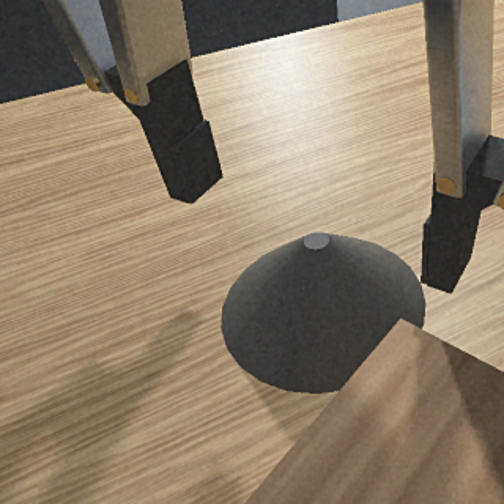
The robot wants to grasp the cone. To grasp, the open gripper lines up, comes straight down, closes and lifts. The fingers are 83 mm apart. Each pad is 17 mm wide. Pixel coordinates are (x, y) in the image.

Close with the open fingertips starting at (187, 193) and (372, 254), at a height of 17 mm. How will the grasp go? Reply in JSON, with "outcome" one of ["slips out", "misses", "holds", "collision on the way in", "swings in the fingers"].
{"outcome": "collision on the way in"}
